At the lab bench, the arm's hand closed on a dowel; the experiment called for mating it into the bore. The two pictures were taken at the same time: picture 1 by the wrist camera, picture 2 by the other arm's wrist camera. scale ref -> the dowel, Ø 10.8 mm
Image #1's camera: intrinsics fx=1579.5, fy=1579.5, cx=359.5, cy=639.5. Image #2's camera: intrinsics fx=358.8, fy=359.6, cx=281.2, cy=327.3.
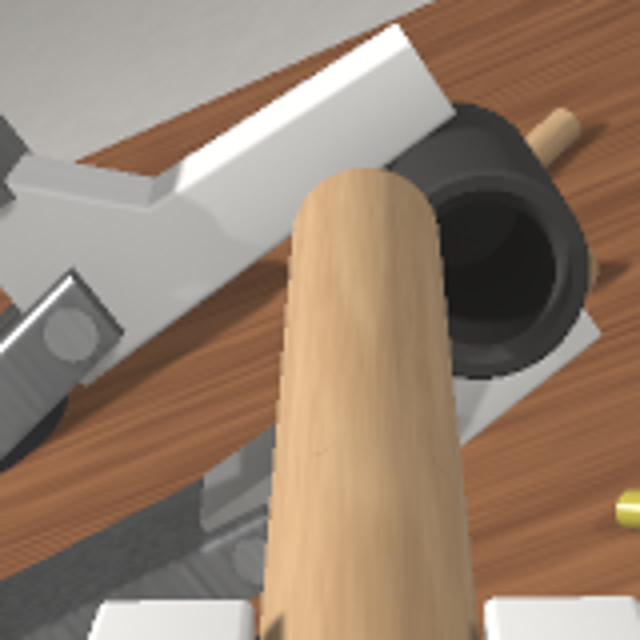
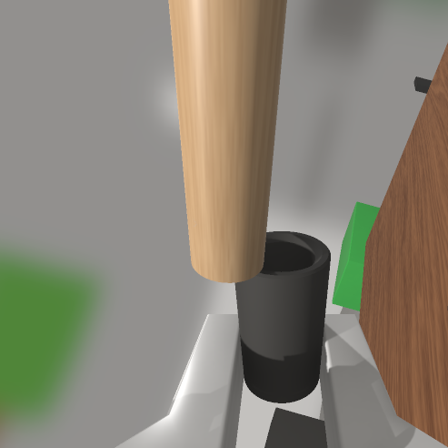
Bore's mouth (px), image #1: (484, 279)
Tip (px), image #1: (365, 238)
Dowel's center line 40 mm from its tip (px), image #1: (368, 538)
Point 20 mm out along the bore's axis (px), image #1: (516, 363)
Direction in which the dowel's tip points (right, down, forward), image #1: [0.00, -0.60, 0.80]
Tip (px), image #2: (227, 260)
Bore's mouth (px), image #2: (281, 251)
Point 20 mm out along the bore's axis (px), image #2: (281, 109)
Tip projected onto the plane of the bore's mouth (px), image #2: (228, 267)
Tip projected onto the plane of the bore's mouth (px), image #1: (364, 234)

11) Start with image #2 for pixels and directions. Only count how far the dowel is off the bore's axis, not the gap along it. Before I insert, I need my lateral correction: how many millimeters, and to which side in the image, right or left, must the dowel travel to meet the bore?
8.5 mm, right

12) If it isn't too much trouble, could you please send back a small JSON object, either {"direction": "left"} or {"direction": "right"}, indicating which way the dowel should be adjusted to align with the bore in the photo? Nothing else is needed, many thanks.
{"direction": "right"}

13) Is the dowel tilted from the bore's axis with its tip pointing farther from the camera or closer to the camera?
Farther

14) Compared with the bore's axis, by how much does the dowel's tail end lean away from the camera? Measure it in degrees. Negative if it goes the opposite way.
-7

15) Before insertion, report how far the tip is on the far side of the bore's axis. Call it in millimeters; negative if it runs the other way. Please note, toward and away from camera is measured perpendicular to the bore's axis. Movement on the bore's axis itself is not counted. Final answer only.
-4.7

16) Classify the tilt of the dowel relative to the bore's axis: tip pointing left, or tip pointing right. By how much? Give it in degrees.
Left, 6°
